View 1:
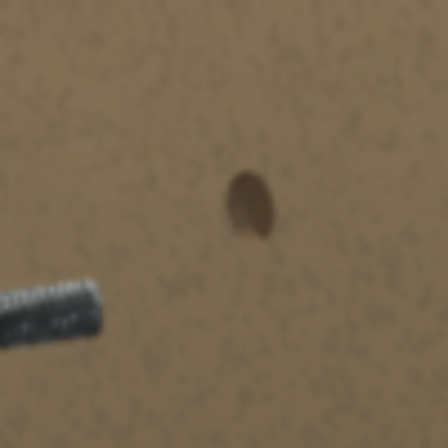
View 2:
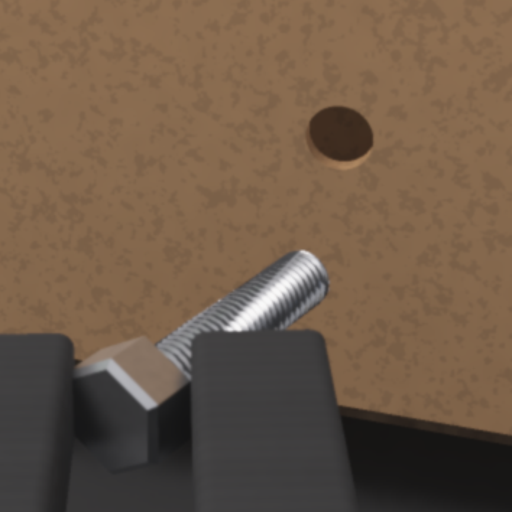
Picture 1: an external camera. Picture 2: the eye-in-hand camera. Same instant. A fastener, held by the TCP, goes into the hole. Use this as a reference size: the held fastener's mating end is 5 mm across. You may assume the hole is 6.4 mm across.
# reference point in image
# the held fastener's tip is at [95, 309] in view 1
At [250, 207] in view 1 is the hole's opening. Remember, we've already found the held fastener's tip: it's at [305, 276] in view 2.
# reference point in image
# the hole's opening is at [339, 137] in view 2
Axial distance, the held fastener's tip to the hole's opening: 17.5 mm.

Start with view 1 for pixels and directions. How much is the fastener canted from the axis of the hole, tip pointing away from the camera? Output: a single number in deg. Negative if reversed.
-20
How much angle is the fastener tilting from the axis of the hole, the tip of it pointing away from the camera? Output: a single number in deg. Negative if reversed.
-20
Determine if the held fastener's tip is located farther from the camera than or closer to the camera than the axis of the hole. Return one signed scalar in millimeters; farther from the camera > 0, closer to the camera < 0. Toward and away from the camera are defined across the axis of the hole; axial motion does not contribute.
1.0
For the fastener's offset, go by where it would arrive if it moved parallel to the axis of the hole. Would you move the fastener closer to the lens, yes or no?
Yes
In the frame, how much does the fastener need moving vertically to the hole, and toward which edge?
5.8 mm, toward the top edge
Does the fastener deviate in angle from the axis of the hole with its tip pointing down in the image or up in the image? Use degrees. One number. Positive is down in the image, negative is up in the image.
4
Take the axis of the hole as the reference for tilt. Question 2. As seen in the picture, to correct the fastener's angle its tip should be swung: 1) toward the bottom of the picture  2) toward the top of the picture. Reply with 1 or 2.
2
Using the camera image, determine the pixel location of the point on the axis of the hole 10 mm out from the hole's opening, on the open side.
[159, 225]
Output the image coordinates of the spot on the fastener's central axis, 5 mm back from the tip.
[36, 316]
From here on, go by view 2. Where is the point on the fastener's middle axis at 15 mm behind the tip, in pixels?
[205, 349]
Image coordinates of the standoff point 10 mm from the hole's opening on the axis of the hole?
[322, 178]
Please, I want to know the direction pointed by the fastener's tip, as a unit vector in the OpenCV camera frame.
[0.57, -0.21, 0.80]
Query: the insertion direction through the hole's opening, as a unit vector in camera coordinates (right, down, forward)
[0.25, -0.27, 0.93]
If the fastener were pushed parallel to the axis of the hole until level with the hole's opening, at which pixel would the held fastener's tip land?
[335, 194]
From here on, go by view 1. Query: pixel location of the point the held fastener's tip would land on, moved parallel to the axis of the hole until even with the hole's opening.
[256, 275]
